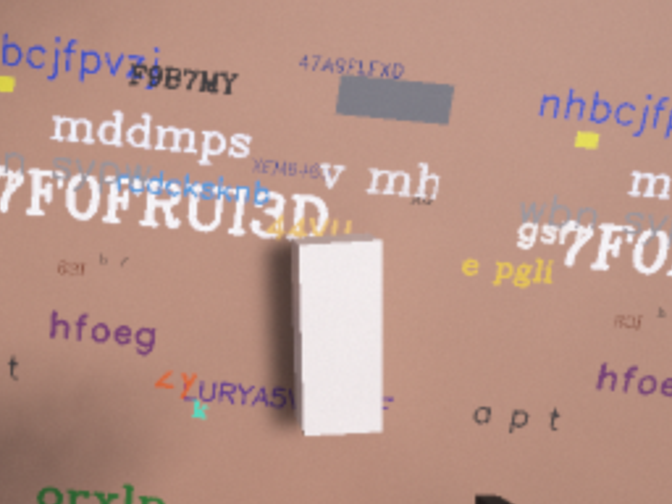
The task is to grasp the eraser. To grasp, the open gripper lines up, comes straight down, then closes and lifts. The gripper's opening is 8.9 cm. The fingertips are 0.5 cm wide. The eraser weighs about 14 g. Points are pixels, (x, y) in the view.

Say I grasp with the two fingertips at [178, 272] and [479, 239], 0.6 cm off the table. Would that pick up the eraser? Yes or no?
Yes
